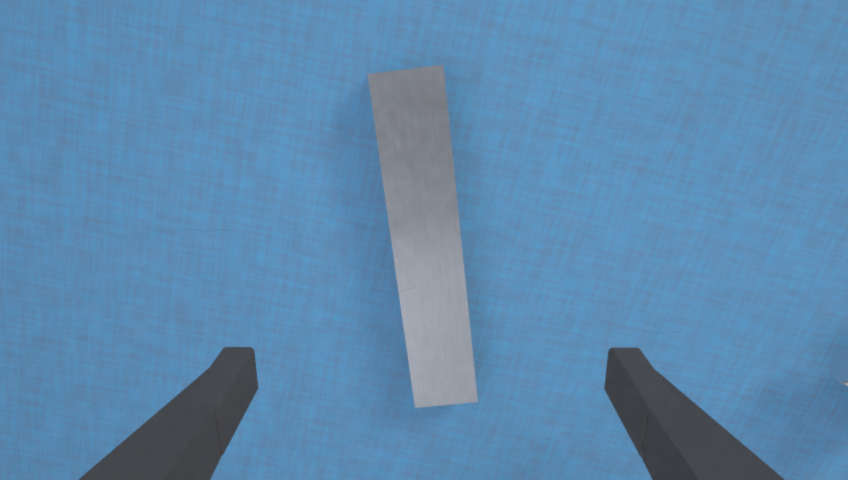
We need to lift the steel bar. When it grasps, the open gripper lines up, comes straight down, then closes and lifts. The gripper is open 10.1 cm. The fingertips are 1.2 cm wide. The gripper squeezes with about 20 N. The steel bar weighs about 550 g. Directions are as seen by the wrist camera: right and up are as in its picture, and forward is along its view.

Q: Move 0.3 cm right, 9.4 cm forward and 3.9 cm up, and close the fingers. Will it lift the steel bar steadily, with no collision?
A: Yes.
